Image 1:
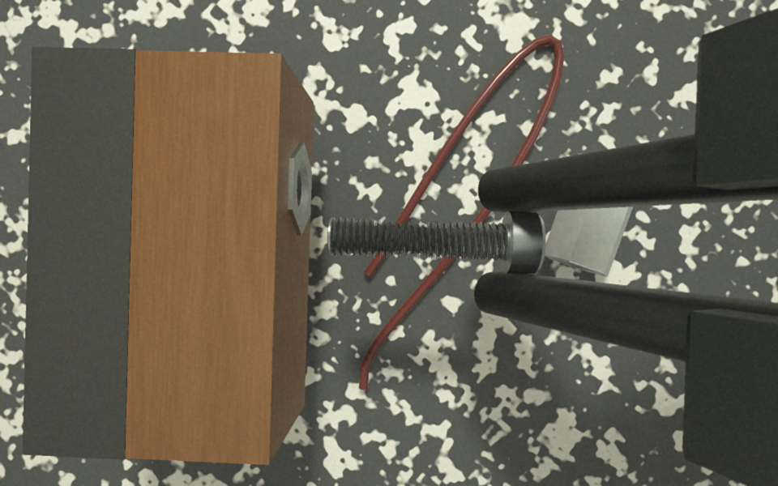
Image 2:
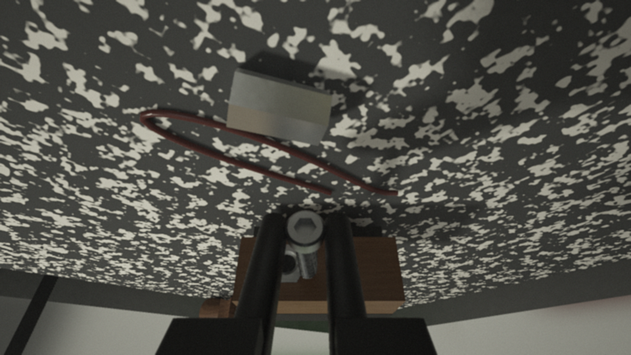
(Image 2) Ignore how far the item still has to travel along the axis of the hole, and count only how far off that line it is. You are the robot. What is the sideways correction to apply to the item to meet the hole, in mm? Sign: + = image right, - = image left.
-11.0 mm
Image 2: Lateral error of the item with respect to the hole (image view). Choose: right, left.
Right
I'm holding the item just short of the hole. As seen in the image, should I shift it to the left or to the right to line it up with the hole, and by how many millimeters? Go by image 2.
To the left, 11.0 mm
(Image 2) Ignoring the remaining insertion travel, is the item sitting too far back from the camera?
No.
